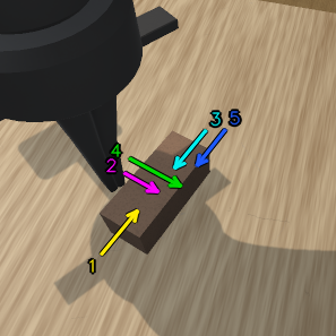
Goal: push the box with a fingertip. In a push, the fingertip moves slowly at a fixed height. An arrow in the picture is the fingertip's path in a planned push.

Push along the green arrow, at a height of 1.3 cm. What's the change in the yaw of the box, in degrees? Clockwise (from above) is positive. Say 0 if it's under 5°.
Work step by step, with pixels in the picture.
The push goes from (130, 158) to (180, 185).
In the picture, it goes mostly right.
The center of mass is at (160, 190).
The push's line passes above the center of mass.
Pushing right, above the center of mass, turns it clockwise.
Answer: 40
